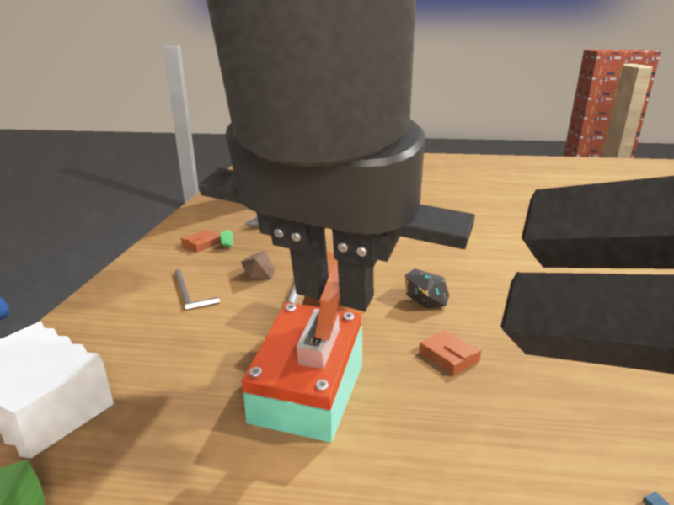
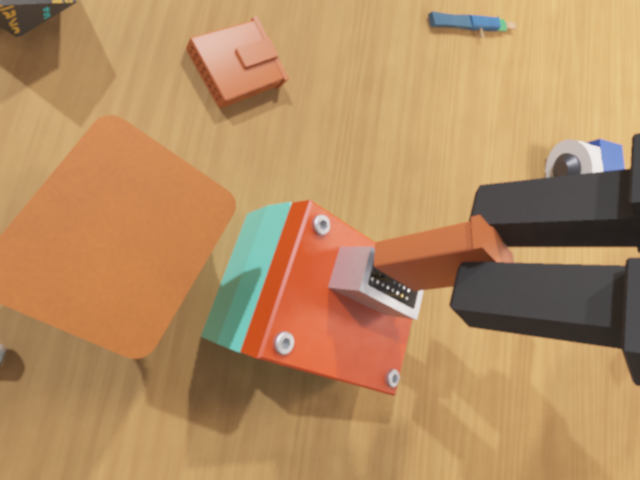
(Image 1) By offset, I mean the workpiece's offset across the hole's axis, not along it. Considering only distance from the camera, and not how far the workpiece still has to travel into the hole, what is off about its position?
It is too far from the camera

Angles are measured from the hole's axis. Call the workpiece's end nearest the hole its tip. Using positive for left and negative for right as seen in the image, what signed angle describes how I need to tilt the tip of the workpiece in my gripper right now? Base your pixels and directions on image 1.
-10.2°

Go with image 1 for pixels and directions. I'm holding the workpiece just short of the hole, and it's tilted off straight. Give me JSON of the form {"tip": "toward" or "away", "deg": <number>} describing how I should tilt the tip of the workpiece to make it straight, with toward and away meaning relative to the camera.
{"tip": "toward", "deg": 9.1}

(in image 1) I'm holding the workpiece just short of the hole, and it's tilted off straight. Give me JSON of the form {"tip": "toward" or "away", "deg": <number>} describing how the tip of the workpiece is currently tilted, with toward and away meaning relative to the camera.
{"tip": "away", "deg": 9.1}

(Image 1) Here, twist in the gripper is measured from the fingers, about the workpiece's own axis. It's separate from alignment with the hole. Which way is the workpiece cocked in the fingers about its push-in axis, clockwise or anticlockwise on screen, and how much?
anticlockwise, 8.3°

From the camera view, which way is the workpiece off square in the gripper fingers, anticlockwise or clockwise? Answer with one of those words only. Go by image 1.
anticlockwise

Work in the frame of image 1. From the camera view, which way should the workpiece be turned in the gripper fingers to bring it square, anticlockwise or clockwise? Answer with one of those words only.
clockwise

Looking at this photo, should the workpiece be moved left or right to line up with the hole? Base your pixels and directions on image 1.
It should be moved left.

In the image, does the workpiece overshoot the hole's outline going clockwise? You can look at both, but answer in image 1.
No.
